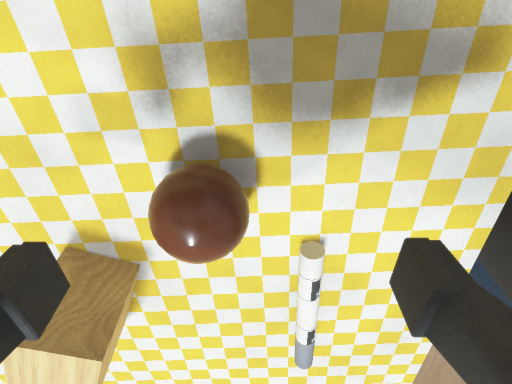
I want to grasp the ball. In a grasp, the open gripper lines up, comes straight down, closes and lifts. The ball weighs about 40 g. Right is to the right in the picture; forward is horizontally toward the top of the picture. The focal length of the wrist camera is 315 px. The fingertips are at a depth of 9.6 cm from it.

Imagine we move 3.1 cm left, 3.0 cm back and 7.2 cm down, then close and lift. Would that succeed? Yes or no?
Yes
